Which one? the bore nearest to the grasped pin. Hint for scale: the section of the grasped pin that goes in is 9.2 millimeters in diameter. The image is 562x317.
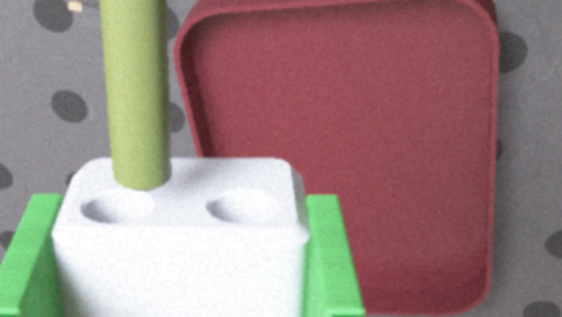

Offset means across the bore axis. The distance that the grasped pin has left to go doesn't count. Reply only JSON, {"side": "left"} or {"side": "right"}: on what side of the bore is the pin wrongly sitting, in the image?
{"side": "right"}
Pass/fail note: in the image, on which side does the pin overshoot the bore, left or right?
Right
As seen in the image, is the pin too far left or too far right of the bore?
Too far right
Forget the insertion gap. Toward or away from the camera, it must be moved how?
Away from the camera
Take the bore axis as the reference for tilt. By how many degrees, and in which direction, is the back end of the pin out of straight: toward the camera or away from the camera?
2°, toward the camera
